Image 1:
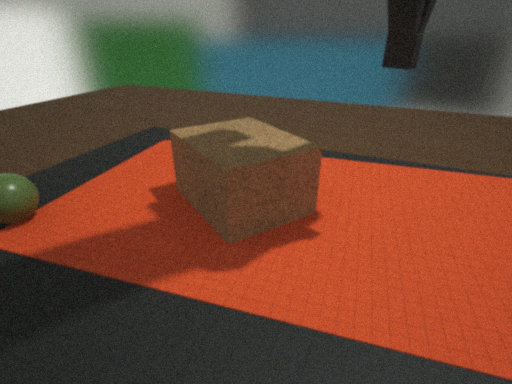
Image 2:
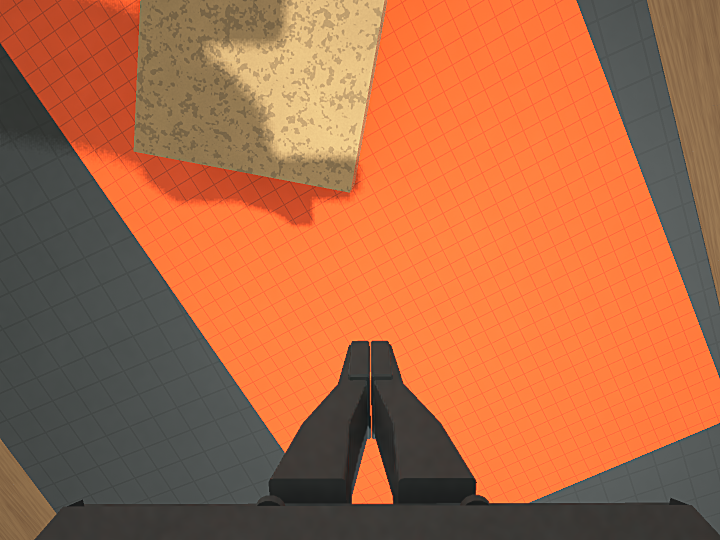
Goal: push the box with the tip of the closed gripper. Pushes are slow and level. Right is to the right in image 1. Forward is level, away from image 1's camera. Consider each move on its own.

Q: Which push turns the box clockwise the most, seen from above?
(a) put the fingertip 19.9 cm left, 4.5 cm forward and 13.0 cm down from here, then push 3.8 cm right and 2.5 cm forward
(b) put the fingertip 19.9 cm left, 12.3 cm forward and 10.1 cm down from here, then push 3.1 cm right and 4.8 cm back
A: (a)

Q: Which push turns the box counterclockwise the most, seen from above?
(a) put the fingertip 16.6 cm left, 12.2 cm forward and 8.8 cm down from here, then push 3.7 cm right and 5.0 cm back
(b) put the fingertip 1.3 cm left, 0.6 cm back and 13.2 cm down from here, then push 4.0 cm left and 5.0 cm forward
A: (b)

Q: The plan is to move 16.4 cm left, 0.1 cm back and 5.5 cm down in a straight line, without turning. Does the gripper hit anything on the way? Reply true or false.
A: false
